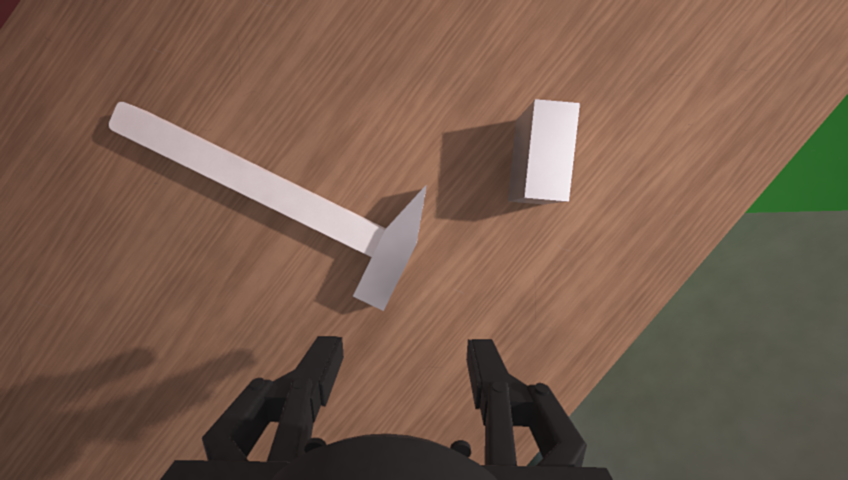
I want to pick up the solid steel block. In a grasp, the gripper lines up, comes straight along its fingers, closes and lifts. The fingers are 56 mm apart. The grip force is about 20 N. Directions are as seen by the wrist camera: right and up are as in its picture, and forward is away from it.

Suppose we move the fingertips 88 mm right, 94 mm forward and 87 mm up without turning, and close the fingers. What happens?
It's held firmly, and lifts cleanly.

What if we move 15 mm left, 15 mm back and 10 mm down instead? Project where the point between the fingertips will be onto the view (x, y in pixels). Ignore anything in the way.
[367, 385]

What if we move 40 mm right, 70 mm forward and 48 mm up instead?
[470, 241]

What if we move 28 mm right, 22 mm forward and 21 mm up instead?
[460, 294]

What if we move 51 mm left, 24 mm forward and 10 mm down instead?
[310, 352]
